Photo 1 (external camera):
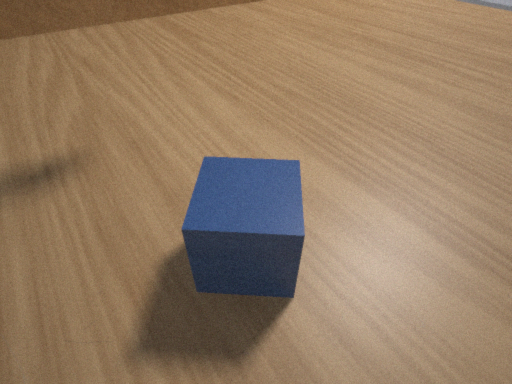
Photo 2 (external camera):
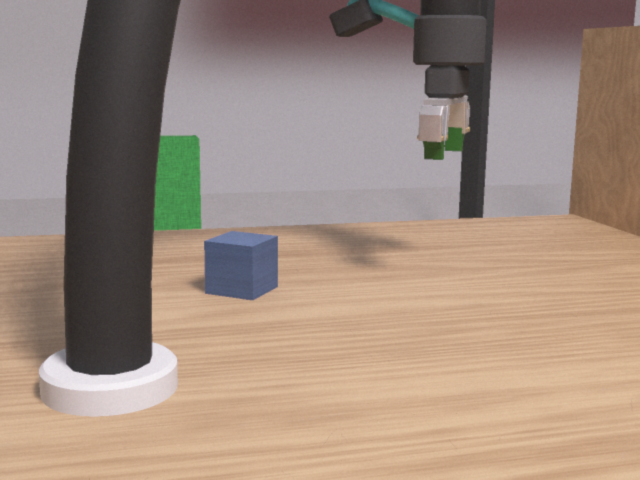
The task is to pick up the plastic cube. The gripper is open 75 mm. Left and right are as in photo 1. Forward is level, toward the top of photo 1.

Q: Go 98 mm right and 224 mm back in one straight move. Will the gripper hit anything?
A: No.
